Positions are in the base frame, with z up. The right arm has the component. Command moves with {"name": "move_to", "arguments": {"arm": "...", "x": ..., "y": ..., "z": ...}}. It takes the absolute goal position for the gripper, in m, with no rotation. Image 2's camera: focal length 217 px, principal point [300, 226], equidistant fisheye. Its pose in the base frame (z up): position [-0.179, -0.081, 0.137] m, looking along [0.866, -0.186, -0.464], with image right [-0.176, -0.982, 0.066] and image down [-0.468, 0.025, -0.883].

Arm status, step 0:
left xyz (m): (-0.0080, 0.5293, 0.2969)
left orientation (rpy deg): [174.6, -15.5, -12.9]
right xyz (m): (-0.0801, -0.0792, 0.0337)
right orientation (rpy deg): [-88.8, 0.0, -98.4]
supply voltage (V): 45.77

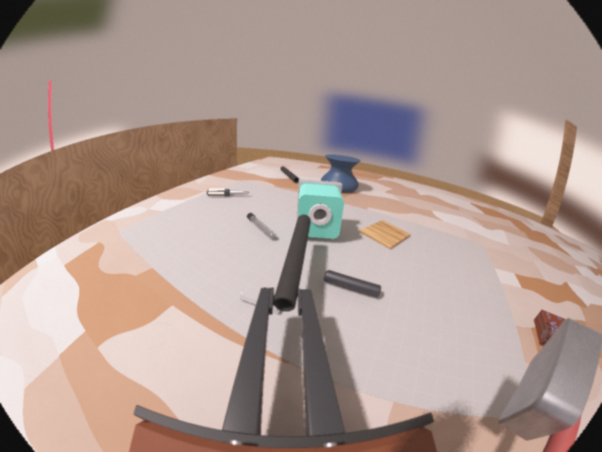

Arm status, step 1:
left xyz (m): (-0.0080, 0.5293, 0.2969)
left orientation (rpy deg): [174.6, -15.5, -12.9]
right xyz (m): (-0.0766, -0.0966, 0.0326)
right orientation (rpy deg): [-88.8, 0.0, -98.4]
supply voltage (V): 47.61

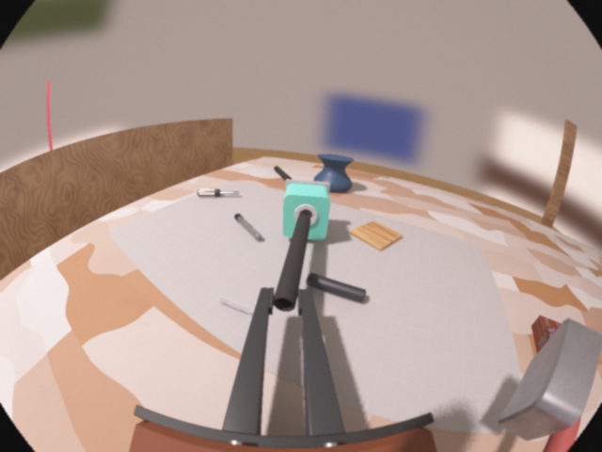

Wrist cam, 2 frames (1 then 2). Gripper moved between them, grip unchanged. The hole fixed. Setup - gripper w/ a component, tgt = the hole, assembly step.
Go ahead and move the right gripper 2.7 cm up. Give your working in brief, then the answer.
Now at (-0.0766, -0.0966, 0.0326)
Move by (0.0000, 0.0000, 0.0270)
x: -0.0766 + 0.0000 = -0.0766
y: -0.0966 + 0.0000 = -0.0966
z: 0.0326 + 0.0270 = 0.0596
Answer: {"name": "move_to", "arguments": {"arm": "right", "x": -0.0766, "y": -0.0966, "z": 0.0596}}
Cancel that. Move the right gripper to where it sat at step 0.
{"name": "move_to", "arguments": {"arm": "right", "x": -0.0801, "y": -0.0792, "z": 0.0337}}
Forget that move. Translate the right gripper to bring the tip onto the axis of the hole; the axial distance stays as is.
{"name": "move_to", "arguments": {"arm": "right", "x": -0.0769, "y": -0.0980, "z": 0.0350}}
